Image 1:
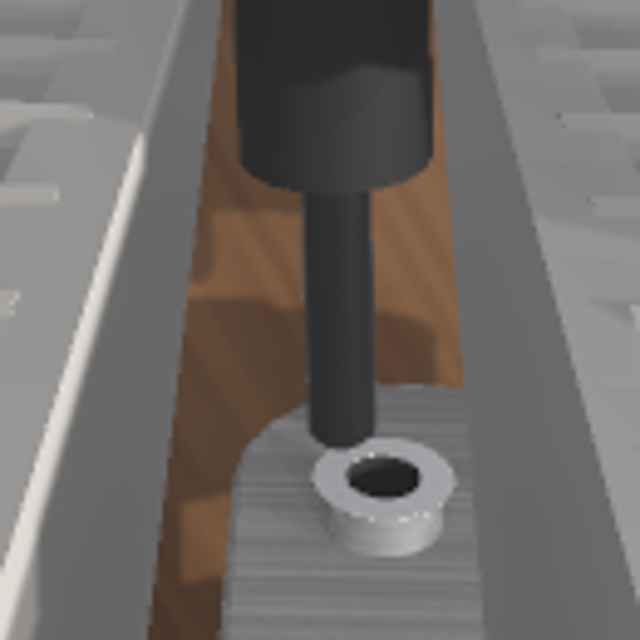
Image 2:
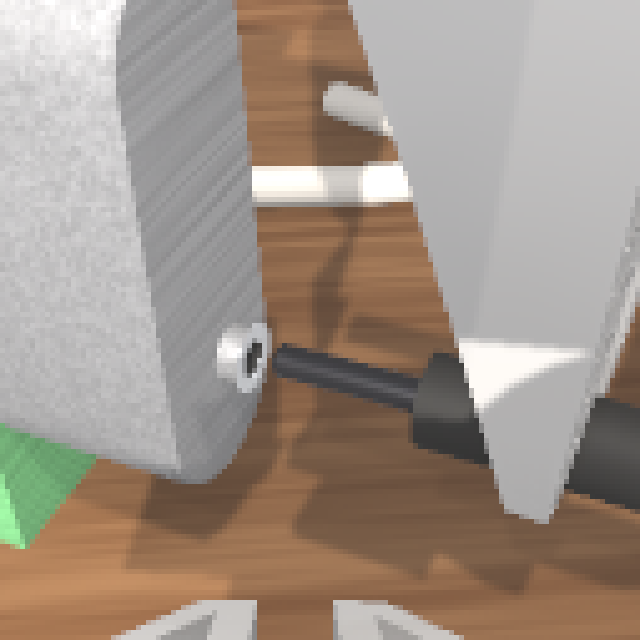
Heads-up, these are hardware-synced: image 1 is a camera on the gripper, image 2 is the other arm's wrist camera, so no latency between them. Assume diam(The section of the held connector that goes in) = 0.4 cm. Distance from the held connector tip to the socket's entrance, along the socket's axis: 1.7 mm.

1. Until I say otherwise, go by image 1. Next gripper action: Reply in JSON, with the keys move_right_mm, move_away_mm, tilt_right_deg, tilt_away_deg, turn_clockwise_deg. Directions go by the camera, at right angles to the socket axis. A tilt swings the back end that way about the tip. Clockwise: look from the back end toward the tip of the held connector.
{"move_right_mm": 2.5, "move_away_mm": -1.4, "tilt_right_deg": 2, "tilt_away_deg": -1, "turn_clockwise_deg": 0}
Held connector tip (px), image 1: (342, 437)
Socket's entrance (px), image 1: (383, 477)
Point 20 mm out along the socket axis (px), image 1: (393, 163)
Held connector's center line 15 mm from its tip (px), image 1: (336, 202)
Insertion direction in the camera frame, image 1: [-0.01, 0.95, 0.31]
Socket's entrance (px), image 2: (252, 357)
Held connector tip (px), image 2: (276, 358)
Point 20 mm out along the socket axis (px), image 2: (418, 404)
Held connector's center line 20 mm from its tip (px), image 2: (443, 403)
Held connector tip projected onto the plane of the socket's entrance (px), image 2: (263, 354)
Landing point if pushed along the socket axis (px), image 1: (341, 462)
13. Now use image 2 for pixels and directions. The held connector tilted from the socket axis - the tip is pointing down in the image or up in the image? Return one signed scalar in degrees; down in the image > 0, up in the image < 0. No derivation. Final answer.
0.7
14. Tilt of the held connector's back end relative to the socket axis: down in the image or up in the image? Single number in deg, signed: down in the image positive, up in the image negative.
-0.7
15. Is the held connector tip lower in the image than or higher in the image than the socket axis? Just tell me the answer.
Higher
